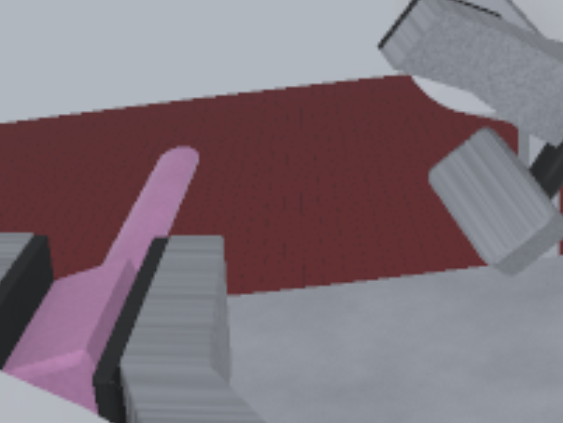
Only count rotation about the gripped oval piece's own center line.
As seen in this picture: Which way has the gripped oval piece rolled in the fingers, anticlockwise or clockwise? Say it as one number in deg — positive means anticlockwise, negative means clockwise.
20
